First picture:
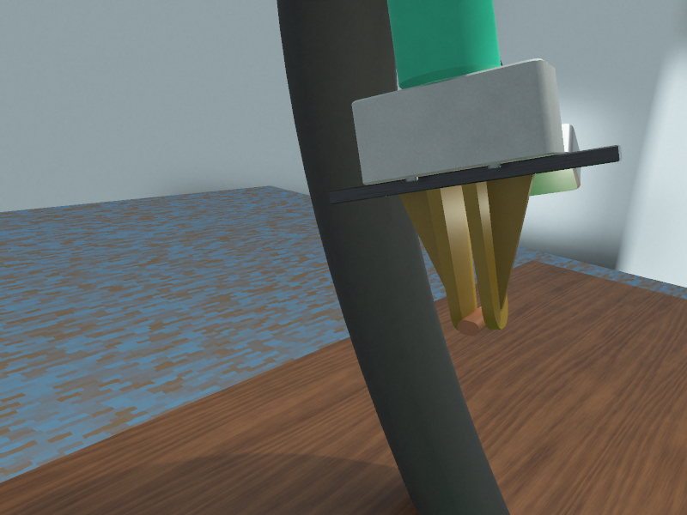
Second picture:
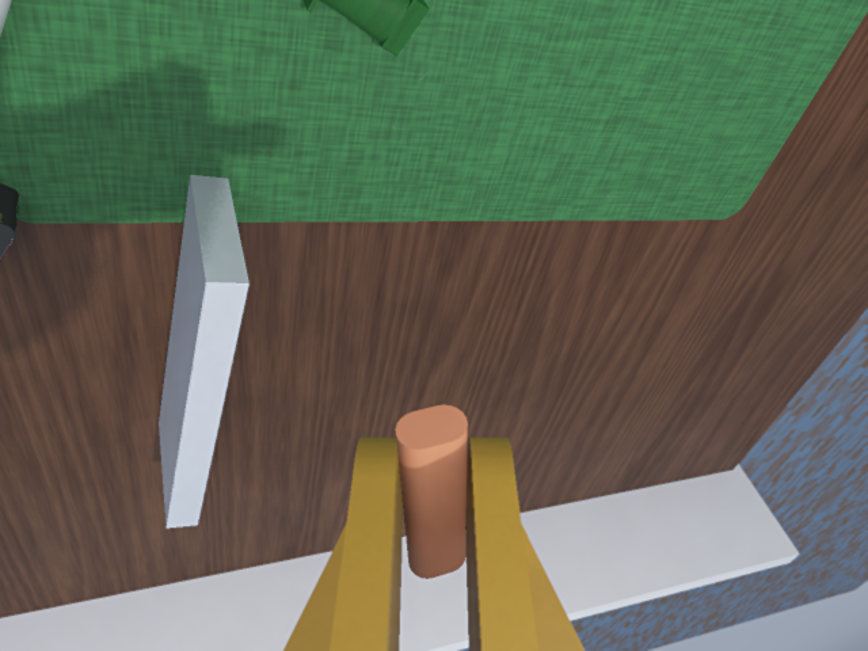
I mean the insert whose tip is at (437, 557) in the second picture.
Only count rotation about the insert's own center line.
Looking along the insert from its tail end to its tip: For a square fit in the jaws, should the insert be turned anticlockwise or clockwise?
clockwise
